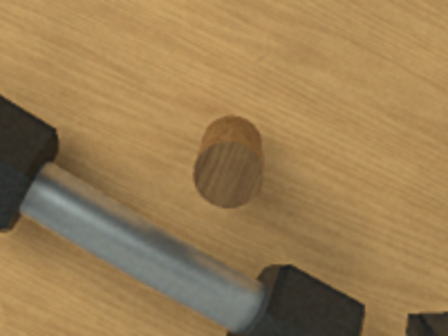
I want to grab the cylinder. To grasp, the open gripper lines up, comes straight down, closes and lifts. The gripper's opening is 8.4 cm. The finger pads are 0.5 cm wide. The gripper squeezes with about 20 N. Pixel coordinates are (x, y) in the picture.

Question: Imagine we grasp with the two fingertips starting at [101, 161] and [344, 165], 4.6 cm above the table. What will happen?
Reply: The fingers miss it, and close on air.
